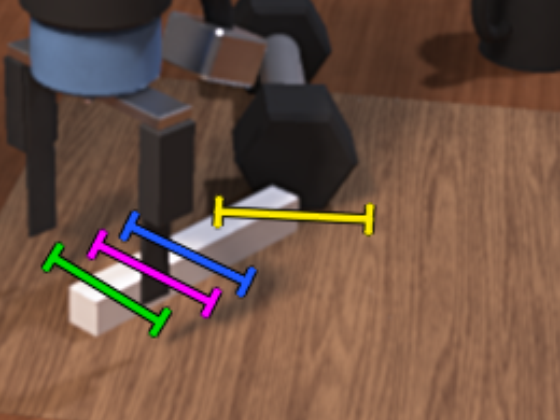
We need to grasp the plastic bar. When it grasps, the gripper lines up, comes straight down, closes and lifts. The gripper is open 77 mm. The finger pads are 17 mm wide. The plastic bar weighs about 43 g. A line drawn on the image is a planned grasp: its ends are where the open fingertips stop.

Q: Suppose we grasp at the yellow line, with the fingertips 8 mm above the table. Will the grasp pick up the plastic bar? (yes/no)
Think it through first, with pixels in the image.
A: Open fingertips: (218, 211) and (369, 219)
Way in: clear.
The fingers overlap it by 11 mm from their tips.
They meet a corner or a slope.
That's too steep for friction to hold.
Answer: no
